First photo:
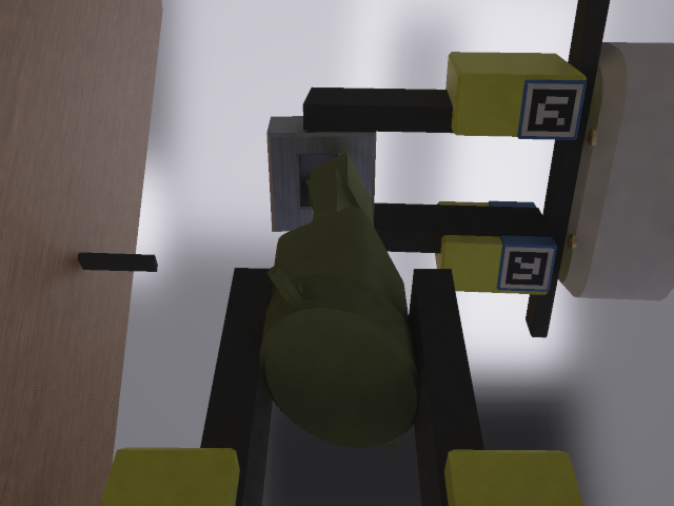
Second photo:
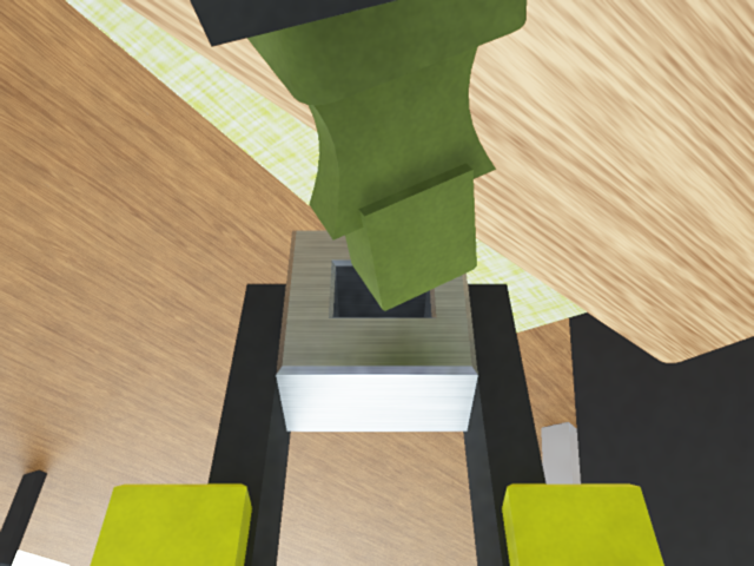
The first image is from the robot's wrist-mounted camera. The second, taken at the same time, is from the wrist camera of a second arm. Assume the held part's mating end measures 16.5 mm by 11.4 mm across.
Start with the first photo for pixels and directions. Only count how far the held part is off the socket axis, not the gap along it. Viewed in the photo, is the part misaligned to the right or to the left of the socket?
Right
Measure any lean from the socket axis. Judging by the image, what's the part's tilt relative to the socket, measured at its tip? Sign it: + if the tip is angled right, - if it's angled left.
2°
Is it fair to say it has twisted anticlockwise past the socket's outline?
Yes
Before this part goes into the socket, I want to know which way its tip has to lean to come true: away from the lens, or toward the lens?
Away from the lens
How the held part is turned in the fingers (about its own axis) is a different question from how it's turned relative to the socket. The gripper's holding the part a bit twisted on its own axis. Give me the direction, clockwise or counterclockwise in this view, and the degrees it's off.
Counterclockwise, 26°
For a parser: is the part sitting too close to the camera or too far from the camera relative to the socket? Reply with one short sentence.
It is too close to the camera.
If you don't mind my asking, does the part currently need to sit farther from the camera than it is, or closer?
farther
